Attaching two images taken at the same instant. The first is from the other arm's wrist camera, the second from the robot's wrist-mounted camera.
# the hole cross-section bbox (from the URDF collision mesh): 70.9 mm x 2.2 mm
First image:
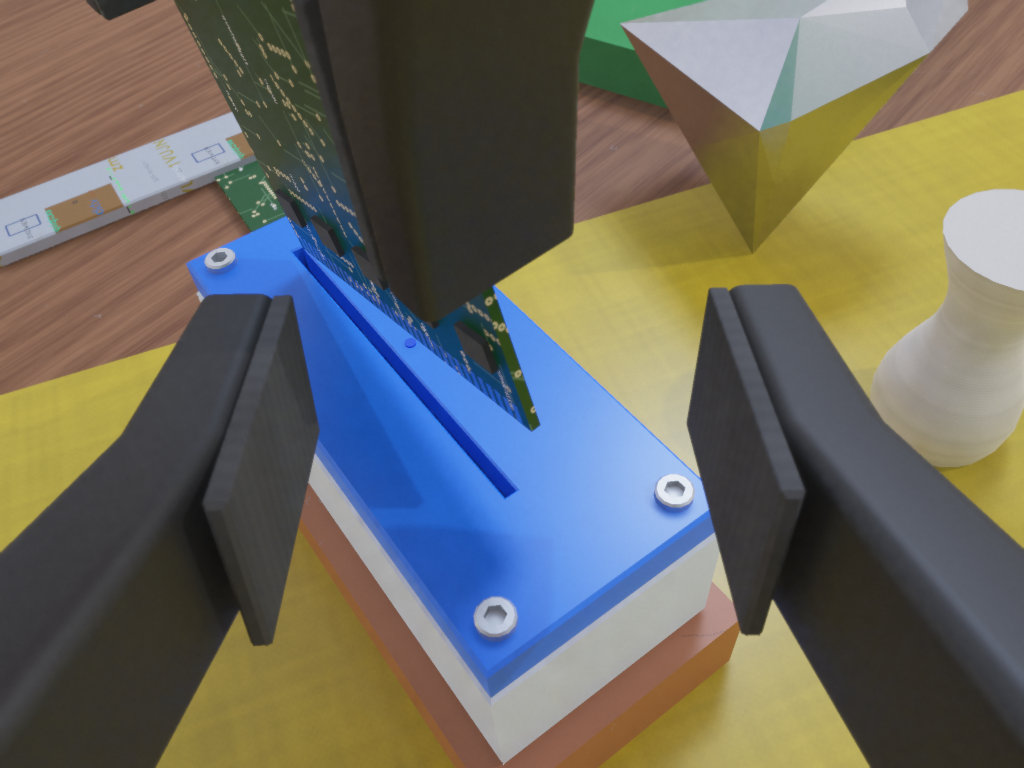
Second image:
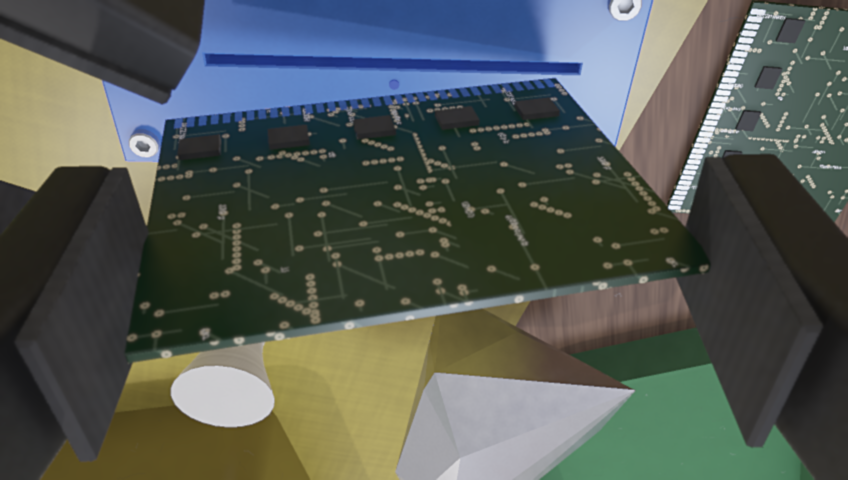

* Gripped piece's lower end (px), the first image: (402, 322)
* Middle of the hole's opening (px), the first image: (389, 355)
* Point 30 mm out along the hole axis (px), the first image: (355, 218)
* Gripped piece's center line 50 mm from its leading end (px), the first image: (263, 18)
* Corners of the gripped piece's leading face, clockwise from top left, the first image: (306, 251), (313, 247), (534, 421), (525, 428)
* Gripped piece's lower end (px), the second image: (368, 101)
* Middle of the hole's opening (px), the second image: (394, 64)
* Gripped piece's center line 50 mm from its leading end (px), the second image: (426, 272)
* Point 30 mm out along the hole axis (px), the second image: (391, 156)
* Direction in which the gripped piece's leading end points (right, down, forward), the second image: [-0.20, -0.58, 0.79]
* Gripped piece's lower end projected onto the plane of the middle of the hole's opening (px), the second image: (370, 72)
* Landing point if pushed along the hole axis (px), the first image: (411, 365)
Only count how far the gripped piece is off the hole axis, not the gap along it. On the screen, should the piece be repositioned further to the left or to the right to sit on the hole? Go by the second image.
It should be repositioned further to the right.
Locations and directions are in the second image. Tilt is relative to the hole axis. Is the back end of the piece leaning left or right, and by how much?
Right, 10.4°
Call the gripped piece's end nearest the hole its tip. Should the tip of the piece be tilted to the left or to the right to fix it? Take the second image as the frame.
The tip should be tilted to the right.
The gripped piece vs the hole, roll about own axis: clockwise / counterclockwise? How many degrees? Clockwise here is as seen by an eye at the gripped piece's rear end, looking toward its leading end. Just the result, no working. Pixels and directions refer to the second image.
Counterclockwise, 2.6°
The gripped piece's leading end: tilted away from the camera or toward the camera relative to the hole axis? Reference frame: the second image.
Away
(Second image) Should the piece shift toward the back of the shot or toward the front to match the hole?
Toward the front
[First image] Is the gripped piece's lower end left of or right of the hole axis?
Right
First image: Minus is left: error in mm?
3.2 mm
